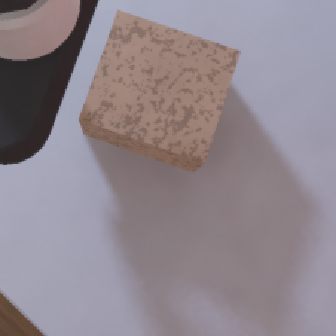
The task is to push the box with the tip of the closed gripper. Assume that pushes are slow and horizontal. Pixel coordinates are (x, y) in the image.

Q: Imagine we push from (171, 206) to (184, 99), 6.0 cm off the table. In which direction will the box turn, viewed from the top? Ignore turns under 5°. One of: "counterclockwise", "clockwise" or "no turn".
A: counterclockwise
